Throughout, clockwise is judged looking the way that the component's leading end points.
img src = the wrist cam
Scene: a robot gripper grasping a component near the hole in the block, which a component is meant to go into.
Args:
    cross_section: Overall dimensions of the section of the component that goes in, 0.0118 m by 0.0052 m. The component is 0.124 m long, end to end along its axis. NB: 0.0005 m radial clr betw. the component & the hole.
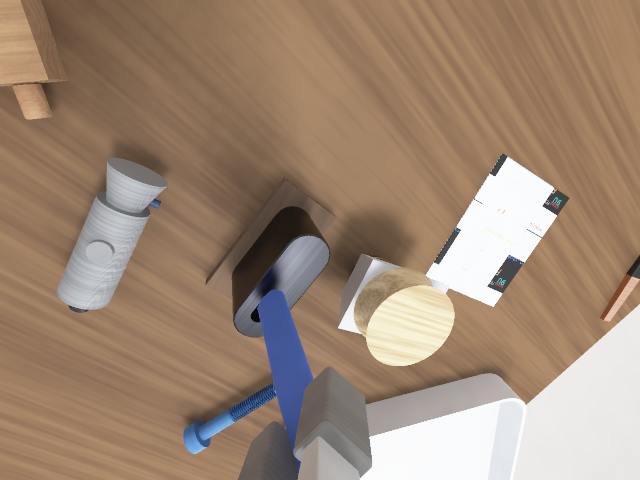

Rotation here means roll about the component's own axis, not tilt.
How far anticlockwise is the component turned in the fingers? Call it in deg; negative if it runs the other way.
-6
